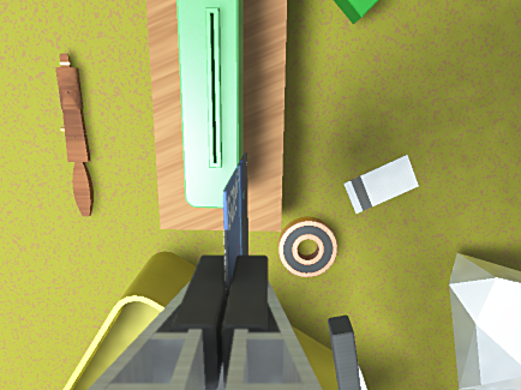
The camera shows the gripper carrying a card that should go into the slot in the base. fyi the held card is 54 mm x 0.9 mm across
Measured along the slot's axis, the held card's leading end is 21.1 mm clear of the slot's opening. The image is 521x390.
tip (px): (247, 224)
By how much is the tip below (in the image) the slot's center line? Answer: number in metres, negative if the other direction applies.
0.0475
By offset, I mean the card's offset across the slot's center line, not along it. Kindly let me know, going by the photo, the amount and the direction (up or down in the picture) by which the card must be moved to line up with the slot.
Up, 47.5 mm
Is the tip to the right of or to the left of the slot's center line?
right
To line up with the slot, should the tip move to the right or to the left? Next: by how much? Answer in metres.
0.0132 m left
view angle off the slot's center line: 6 degrees
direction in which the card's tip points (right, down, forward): [0.01, -0.35, 0.94]
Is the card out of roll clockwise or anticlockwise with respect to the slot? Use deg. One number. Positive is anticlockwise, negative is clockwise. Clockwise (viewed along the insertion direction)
1
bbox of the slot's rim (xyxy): [210, 16, 216, 160]
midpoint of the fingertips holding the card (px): (234, 279)
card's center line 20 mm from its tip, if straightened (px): (244, 238)
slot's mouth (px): (213, 91)
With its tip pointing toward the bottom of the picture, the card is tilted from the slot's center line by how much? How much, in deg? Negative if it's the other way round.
1
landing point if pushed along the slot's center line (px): (249, 212)
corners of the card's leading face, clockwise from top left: (244, 156), (247, 156), (249, 287), (247, 287)
